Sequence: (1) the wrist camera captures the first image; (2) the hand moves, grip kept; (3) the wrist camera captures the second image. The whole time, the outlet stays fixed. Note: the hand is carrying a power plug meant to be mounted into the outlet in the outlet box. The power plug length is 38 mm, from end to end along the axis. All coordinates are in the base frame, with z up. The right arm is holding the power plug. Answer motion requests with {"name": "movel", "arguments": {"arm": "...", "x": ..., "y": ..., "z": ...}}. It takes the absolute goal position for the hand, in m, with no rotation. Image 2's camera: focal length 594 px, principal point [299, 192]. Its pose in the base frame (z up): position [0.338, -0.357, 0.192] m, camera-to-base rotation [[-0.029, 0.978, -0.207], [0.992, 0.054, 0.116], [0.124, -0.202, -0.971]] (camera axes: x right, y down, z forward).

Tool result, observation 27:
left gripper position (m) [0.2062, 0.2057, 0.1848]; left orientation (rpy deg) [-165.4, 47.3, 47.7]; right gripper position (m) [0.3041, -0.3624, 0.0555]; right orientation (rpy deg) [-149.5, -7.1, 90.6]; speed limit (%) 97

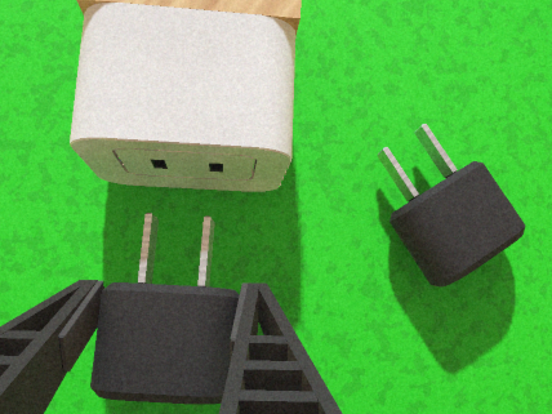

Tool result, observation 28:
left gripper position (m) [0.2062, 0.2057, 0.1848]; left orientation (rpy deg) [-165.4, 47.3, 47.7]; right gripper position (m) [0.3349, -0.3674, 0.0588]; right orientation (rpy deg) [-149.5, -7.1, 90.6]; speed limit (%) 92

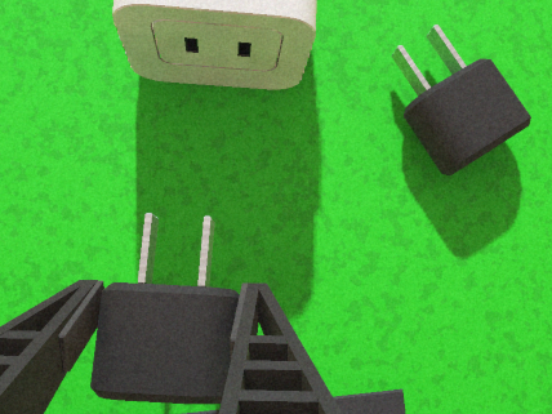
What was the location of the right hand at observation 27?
[0.3041, -0.3624, 0.0555]
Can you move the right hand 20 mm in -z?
{"name": "movel", "arguments": {"arm": "right", "x": 0.3349, "y": -0.3674, "z": 0.0388}}
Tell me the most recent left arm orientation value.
[-165.4, 47.3, 47.7]
